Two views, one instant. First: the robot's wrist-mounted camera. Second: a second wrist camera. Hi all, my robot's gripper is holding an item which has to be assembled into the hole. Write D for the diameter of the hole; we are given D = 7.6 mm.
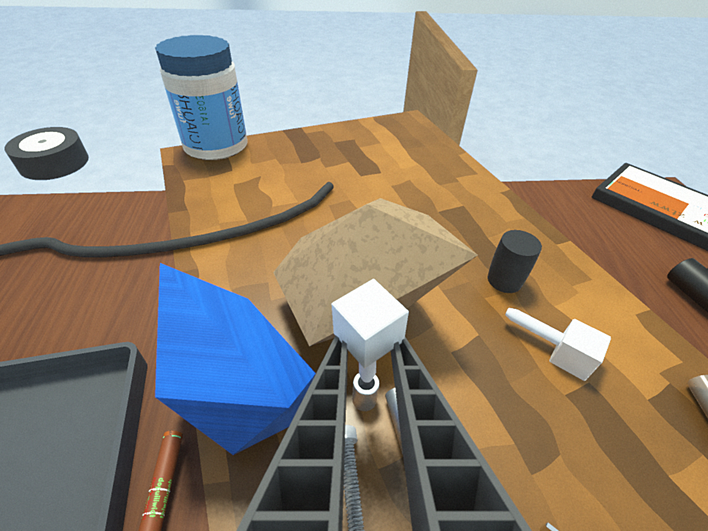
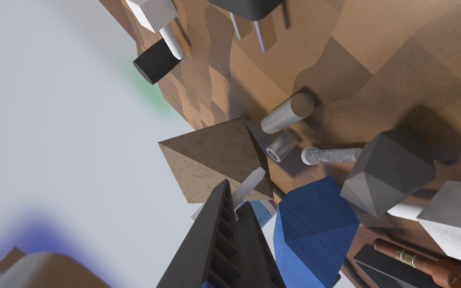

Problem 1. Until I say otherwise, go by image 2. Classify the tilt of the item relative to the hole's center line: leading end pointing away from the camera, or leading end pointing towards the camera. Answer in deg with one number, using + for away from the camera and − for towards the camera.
0.1
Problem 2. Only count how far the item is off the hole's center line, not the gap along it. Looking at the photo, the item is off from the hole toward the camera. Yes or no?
Yes
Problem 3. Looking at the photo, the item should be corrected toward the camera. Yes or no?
No
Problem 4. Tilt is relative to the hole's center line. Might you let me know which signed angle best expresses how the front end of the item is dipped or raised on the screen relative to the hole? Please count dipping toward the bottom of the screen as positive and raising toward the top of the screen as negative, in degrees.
-2.3°
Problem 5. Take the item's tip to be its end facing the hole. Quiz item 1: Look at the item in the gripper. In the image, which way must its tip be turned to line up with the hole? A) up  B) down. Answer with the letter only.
B
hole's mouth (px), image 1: [366, 382]
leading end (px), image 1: [366, 377]
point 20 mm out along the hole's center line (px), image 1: [369, 356]
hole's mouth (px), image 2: [272, 155]
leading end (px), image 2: [262, 169]
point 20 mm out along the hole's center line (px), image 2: [247, 180]
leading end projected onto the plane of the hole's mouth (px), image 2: [276, 156]
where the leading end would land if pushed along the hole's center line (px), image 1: [365, 390]
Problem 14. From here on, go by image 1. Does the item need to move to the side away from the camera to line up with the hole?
Yes
